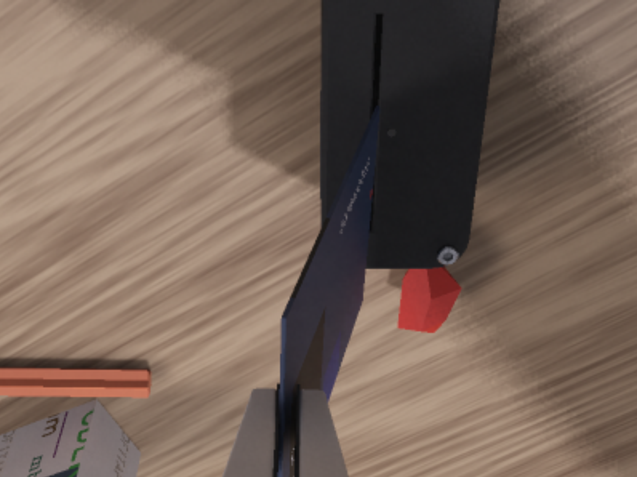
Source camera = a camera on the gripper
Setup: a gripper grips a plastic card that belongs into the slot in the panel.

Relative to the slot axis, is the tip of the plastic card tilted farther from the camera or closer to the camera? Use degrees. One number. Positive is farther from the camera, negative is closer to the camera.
3.2

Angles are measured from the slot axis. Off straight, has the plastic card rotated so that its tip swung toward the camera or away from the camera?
Away from the camera

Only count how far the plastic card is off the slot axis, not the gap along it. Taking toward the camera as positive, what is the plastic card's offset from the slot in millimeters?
-19.5 mm

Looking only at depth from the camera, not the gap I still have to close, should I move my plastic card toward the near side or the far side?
Toward the near side.

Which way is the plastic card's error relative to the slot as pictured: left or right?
Left

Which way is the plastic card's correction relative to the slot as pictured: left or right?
Right

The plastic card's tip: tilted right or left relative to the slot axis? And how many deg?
Right, 13.1 degrees

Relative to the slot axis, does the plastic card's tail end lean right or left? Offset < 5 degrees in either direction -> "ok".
Left

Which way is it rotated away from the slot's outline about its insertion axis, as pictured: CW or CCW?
CW

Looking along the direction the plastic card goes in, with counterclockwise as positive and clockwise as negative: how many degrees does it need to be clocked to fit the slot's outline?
2.1°
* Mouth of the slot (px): (374, 131)
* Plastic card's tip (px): (369, 210)
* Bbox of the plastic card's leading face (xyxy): [360, 111, 380, 296]
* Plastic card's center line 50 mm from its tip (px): (325, 325)
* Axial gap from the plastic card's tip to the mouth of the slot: 2.0 mm
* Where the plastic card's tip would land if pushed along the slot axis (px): (368, 205)
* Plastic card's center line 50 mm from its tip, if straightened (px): (381, 334)
